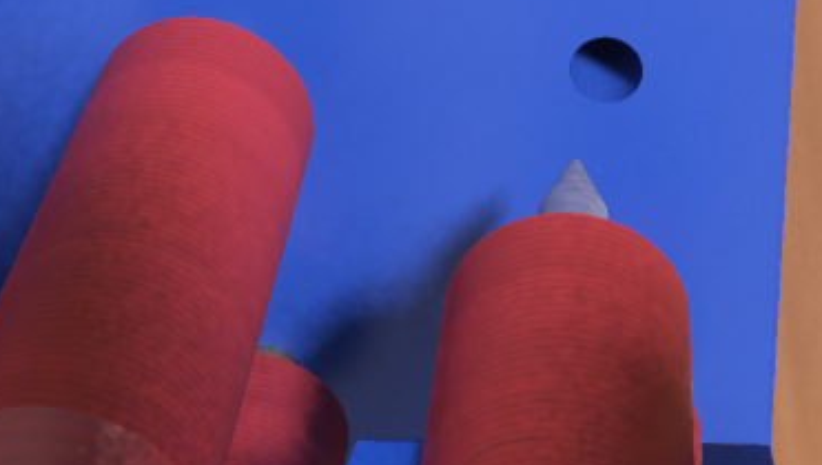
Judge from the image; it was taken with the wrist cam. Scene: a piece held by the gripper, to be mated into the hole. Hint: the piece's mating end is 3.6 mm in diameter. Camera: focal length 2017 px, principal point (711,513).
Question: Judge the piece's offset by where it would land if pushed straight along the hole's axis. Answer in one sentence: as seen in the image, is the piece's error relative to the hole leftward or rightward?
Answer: Its error is leftward.
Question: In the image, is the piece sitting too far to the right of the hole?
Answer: No
